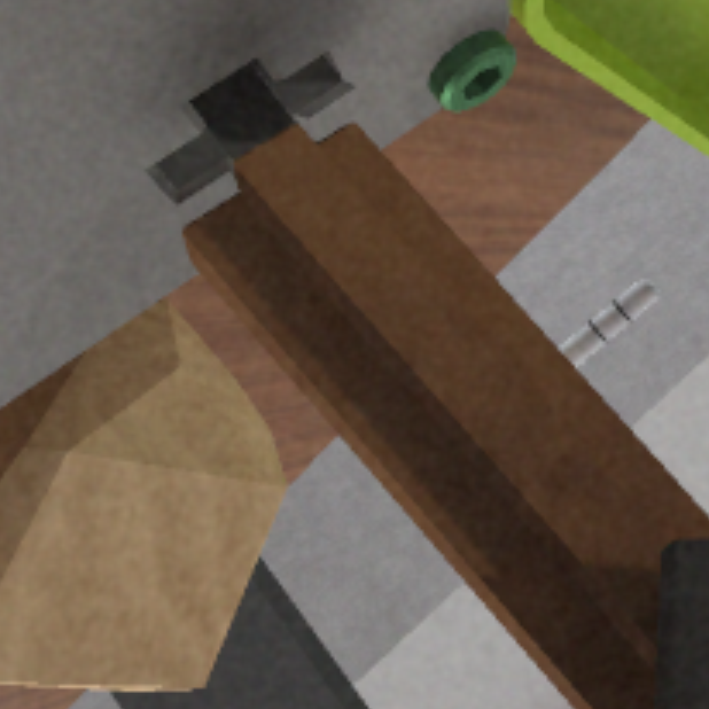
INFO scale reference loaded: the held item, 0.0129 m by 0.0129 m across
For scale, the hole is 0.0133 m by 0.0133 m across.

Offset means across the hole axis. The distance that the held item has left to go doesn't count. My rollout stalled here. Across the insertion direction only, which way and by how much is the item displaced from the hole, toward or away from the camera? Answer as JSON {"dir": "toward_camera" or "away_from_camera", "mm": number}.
{"dir": "toward_camera", "mm": 1.6}
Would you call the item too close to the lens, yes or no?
Yes
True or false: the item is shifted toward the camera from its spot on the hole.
True
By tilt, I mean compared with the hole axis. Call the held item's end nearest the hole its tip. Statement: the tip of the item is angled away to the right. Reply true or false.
false
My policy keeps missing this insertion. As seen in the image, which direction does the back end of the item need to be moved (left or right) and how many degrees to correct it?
Left, 3.5 degrees
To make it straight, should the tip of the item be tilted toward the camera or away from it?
The tip should be tilted 2.5° away from the camera.
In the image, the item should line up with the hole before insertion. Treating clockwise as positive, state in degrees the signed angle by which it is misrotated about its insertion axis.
+11.4°
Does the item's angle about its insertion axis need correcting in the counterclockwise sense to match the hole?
Yes.
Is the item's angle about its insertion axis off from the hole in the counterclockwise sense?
No.
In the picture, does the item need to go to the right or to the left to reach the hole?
It needs to go to the right.
